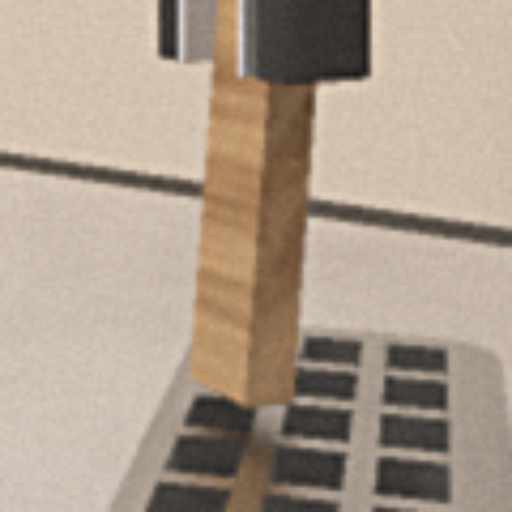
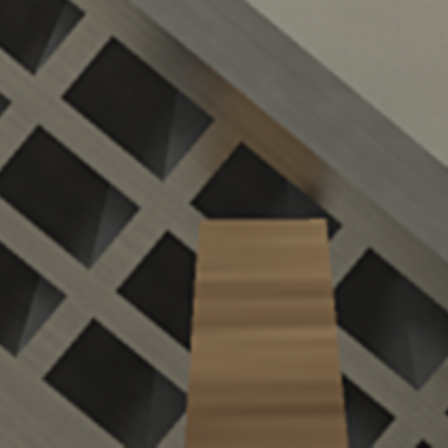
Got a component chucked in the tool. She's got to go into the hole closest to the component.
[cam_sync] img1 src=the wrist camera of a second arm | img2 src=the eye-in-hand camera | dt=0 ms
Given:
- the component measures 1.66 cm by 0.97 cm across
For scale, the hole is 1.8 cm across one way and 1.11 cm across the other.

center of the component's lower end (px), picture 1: (240, 393)
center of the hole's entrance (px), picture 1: (222, 412)
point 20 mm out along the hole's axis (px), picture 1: (224, 295)
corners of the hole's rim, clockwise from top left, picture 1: (195, 393), (260, 400), (250, 432), (181, 425)
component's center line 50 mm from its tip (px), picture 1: (262, 99)
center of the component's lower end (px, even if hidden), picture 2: (262, 250)
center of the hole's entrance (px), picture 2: (266, 214)
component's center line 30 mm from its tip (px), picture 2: (265, 436)
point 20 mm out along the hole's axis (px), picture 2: (266, 310)
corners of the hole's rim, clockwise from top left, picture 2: (241, 140), (343, 225), (290, 287), (188, 203)
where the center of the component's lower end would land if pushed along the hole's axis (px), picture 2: (262, 237)
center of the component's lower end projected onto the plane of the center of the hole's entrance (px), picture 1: (239, 411)

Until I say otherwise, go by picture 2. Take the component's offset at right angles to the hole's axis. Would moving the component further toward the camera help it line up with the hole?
Yes

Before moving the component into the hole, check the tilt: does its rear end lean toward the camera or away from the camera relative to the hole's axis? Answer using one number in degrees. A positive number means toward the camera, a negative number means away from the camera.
-4

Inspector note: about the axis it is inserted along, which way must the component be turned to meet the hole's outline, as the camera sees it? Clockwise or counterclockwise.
clockwise

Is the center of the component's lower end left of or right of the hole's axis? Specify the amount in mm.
0 mm

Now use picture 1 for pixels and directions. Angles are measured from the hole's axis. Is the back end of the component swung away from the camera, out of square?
Yes

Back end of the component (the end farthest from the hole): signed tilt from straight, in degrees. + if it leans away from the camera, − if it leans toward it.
3°
